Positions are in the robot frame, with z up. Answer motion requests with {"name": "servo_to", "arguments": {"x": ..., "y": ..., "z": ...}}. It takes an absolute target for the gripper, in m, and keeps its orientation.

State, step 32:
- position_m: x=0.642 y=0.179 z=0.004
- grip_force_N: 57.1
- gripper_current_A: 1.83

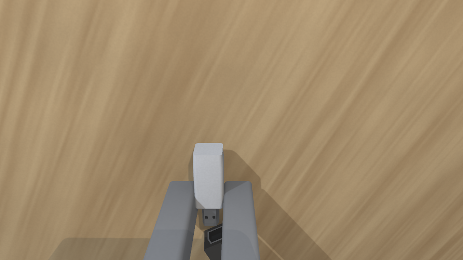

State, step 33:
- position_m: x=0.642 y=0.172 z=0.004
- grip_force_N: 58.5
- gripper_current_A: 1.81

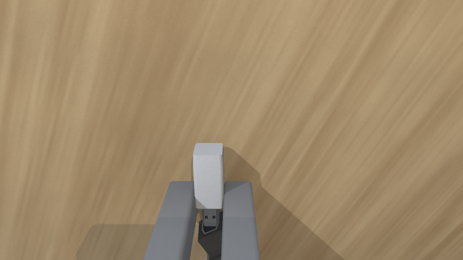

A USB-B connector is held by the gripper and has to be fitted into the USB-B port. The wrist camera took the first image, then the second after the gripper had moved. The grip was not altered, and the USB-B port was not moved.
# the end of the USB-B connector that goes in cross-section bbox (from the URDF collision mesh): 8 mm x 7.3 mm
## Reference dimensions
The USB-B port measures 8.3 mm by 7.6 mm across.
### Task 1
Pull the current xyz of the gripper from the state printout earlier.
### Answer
x=0.642 y=0.172 z=0.004
